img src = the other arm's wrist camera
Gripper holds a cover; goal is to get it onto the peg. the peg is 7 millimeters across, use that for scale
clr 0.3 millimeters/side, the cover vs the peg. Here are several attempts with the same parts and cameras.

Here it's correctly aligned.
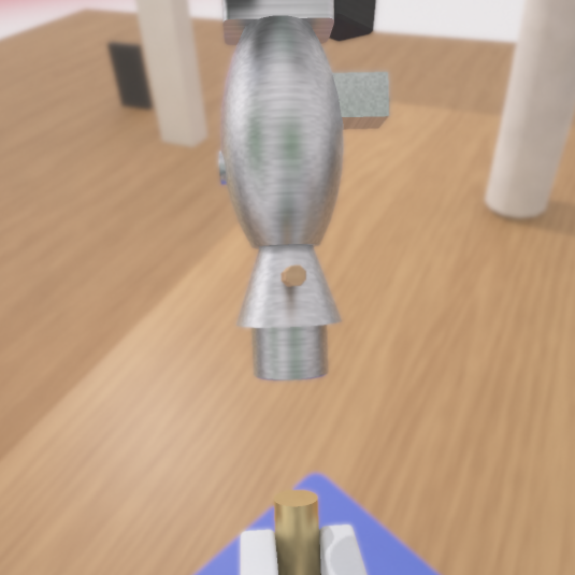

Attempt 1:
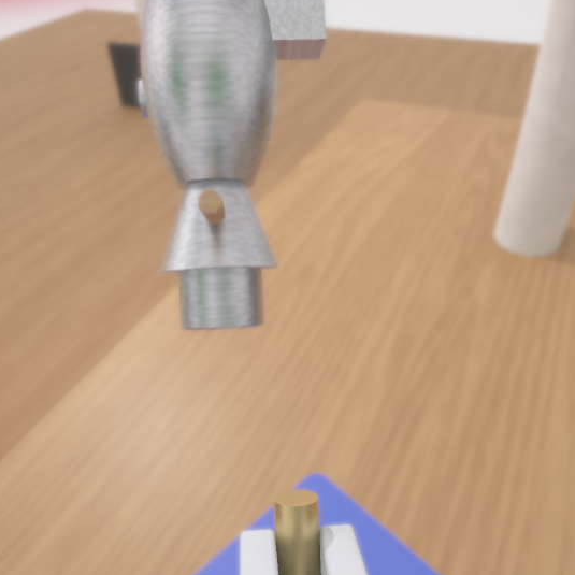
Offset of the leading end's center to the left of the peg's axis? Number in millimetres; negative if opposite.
9.7
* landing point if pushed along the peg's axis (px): (231, 519)

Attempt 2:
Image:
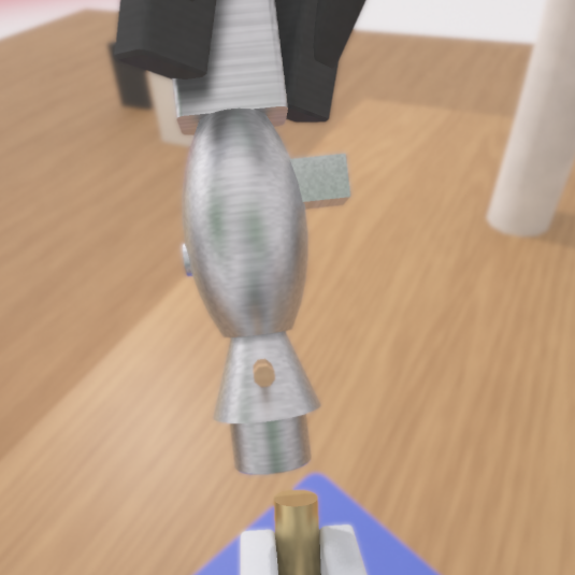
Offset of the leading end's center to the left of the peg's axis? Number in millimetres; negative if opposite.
3.2
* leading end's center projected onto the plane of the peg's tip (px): (275, 505)

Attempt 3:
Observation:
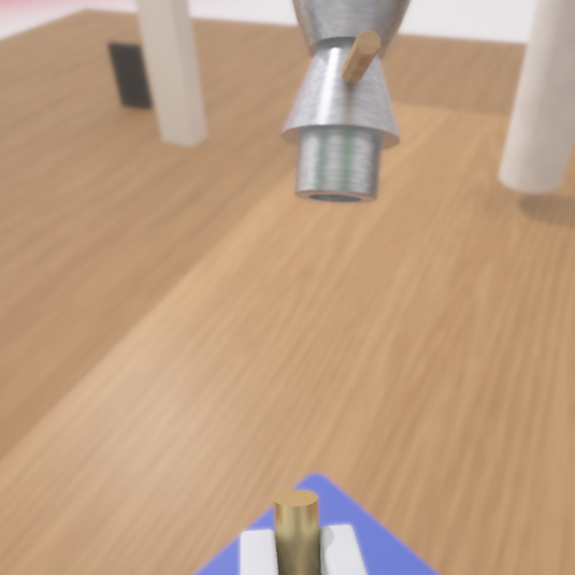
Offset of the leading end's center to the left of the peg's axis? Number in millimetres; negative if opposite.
-7.5
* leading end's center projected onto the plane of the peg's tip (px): (346, 514)

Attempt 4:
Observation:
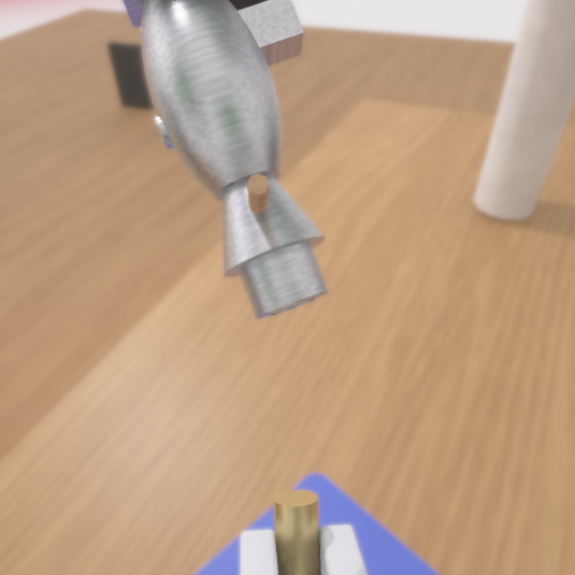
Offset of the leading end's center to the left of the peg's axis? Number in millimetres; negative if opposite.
-0.7
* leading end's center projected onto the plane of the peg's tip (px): (300, 501)

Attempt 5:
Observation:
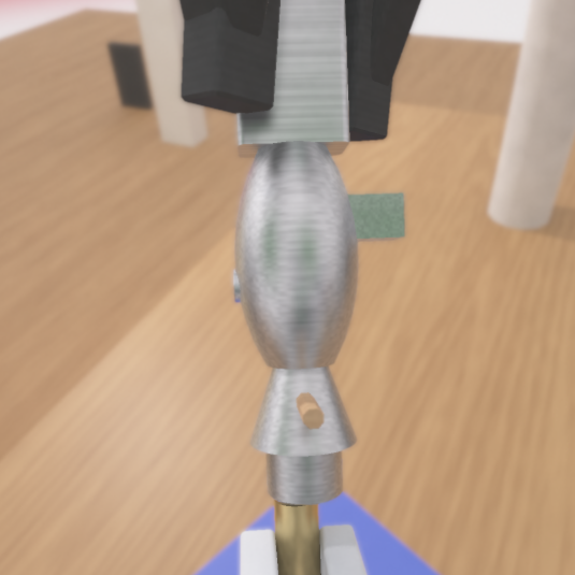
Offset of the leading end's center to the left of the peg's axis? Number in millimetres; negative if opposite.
-1.5
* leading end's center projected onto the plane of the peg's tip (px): (305, 500)

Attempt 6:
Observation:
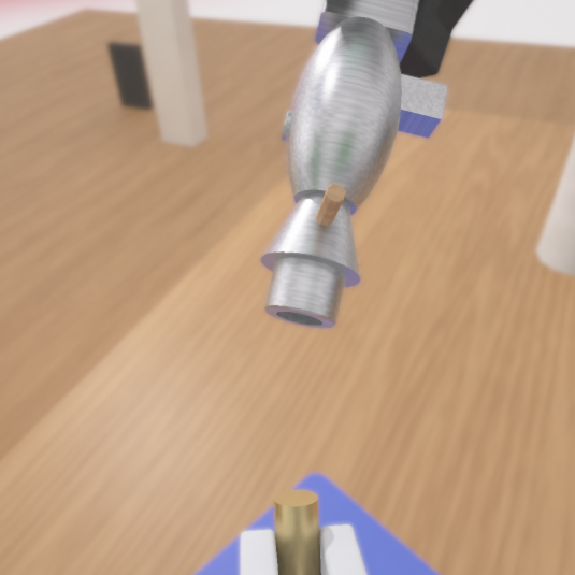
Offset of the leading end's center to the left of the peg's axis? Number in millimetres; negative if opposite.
-1.7
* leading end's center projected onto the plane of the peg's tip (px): (306, 491)

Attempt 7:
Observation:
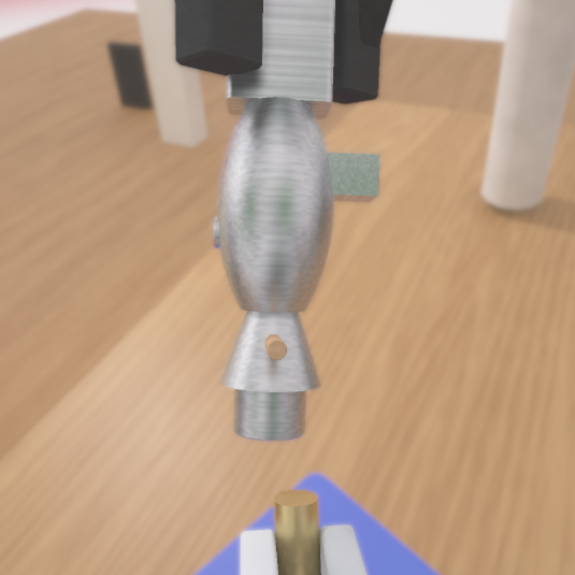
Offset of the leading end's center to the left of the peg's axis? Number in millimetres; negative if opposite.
3.8
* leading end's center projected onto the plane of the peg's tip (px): (271, 489)
